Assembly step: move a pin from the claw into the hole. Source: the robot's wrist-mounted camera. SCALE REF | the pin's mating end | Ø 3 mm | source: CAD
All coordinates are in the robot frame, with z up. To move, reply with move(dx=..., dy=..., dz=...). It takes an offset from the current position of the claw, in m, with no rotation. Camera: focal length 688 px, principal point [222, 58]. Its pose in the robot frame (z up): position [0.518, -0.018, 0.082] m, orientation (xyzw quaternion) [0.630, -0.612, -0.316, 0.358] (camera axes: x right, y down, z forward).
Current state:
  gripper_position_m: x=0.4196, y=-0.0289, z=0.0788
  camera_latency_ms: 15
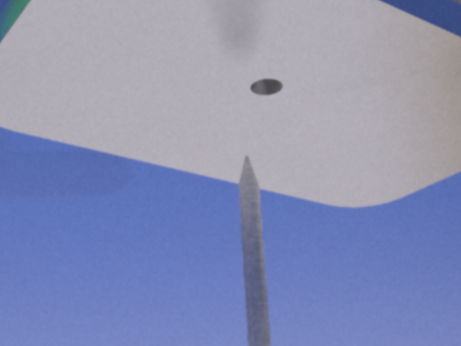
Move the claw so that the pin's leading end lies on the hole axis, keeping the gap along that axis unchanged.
move(dx=0.0051, dy=-0.0030, dz=0.0000)
